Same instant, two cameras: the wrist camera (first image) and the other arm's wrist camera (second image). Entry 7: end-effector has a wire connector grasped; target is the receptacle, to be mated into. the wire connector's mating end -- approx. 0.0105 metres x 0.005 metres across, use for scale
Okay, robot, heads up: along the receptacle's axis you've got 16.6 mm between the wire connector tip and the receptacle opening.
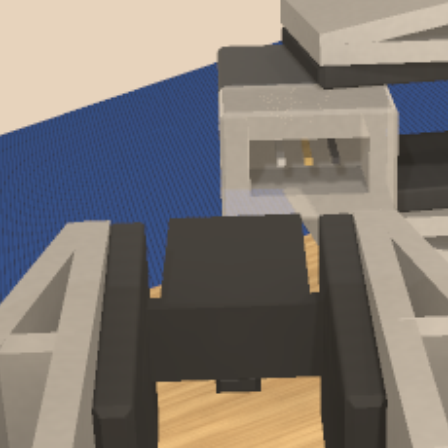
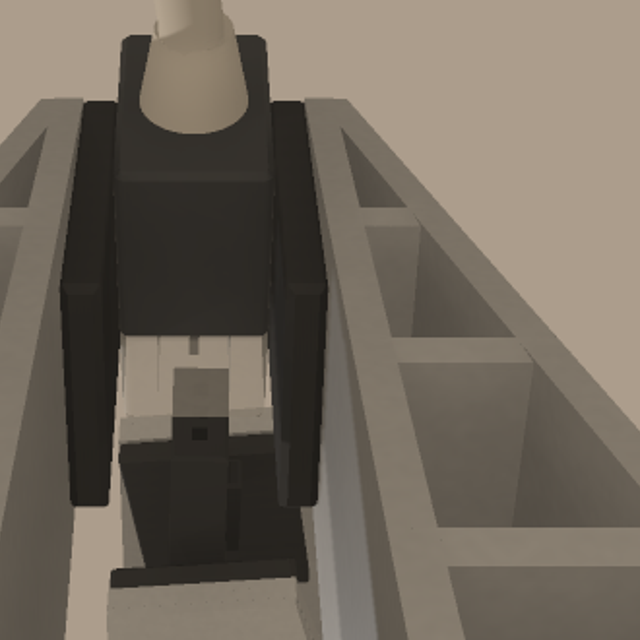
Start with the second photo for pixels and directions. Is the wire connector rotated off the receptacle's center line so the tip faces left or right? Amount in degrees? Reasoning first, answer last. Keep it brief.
Tip at [200, 411]
10 mm back along its center line: [198, 480]
If it were straight, that would be at [200, 482]
The difference has a component of 1.4 px left
At about 10.78 px/mm, that's 1.4 / 10.78 = 0.1 mm
Its back end leans asin(0.1 / 10) = 1° that way, so its tip points right
Final answer: 1 degree right
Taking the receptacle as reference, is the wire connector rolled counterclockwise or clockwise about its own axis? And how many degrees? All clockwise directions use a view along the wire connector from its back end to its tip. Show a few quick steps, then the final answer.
Across its tip, its midline runs from [172, 410] to [228, 411]
Matched to the receptacle, that would run from [172, 411] to [228, 411]
So it's rolled about 1° counterclockwise
Final answer: 1 degree counterclockwise
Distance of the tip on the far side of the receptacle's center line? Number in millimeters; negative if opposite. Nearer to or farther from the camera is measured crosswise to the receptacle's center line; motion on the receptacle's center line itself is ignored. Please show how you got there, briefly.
The second photo: tip at [200, 411], receptacle at [193, 340]
The first photo: tip at [236, 243], receptacle at [309, 167]
Let g be the gap along the axis, d the offset away from the second photo's camera, and s the offset to the right in the second photo
s ≈ 0.5 mm
In the second photo it looks 6.2 mm out along the axis: 0.68 g - 0.73 d = 6.2
In the first photo it looks -7.0 mm across the axis (right is positive): -0.98 d - 0.18 s = -7.0
Solving: g = 16.7 mm, d = 7.1 mm
Final answer: 7.1
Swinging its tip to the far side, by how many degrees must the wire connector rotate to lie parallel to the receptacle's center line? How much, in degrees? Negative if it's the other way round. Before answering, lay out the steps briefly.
Tip at [200, 411]
10 mm back along its center line: [198, 480]
If it were straight, that would be at [200, 482]
The difference has a component of 1.7 px to the far side
At about 8.78 px/mm, that's 1.7 / 8.78 = 0.2 mm
Its back end leans asin(0.2 / 10) = 1° that way, so its tip points to the near side
Final answer: 1
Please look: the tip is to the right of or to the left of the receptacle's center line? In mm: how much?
0.5 mm right
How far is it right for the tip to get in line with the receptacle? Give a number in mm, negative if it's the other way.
-0.5
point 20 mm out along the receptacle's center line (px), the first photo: [326, 250]
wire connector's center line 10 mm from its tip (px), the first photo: [236, 292]
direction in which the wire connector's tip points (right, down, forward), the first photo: [0.01, -0.36, 0.93]
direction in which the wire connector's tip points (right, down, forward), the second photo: [0.01, -0.78, -0.63]
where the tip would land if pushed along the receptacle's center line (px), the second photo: [200, 277]
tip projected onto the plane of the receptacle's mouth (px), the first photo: [232, 175]
